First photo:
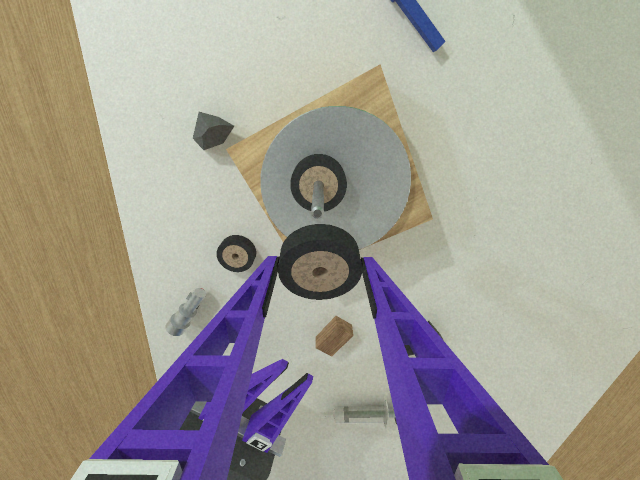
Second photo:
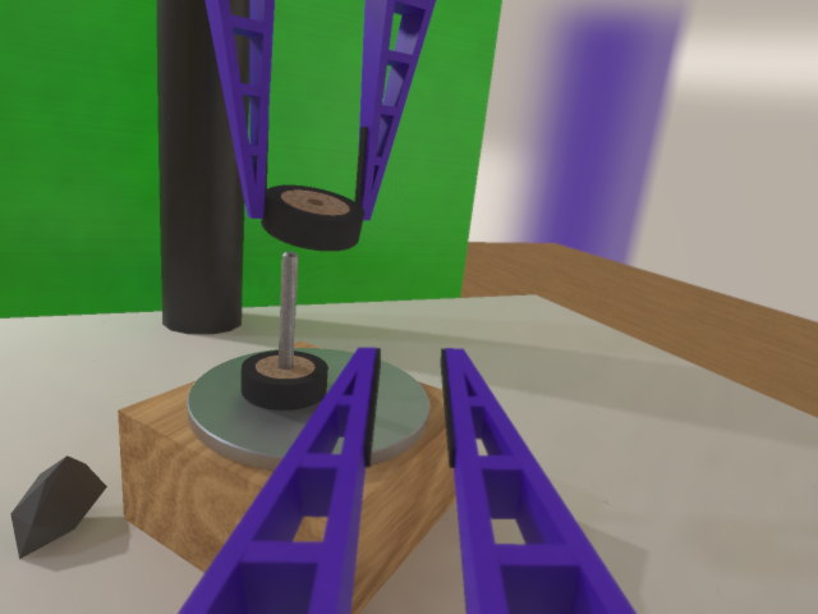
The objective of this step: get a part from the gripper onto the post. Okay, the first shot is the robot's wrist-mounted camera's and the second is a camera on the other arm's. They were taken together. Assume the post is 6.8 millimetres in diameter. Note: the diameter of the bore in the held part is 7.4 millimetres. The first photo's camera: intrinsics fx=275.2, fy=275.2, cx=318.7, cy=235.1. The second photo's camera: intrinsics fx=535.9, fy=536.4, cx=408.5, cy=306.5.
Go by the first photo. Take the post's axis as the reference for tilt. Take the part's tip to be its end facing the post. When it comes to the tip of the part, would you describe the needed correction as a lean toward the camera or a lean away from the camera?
Away

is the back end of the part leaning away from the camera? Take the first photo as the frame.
yes

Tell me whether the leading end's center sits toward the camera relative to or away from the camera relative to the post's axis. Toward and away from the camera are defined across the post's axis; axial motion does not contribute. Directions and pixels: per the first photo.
Away

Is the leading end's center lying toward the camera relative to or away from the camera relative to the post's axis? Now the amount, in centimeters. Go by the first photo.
1.72 cm away

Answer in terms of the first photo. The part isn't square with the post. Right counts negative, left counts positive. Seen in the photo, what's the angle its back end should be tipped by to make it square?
2°

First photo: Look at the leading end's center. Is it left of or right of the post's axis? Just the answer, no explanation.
Right

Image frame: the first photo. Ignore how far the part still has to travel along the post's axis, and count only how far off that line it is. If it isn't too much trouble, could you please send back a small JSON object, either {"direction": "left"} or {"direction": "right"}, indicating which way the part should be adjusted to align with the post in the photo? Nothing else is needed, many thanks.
{"direction": "left"}

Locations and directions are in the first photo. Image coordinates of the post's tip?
[317, 213]

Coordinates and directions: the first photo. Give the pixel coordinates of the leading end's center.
[319, 254]

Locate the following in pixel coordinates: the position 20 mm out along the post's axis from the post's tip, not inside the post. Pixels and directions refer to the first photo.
[317, 229]

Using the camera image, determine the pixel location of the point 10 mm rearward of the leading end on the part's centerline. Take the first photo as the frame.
[320, 269]

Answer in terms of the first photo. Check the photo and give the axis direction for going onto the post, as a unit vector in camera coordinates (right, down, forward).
[0.01, -0.43, 0.90]

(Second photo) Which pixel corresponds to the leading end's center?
[310, 231]

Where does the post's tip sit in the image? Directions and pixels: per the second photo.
[290, 252]

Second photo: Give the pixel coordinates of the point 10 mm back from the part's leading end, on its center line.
[314, 208]

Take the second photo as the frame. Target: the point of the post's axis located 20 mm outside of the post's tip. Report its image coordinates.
[292, 206]

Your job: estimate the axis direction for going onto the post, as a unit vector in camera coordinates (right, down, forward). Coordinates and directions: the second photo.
[-0.11, 0.95, 0.29]

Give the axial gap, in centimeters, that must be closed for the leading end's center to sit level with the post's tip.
1.24 cm

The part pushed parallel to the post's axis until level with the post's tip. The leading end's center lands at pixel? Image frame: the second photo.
[309, 261]

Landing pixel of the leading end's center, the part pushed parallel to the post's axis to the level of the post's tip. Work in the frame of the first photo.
[319, 243]
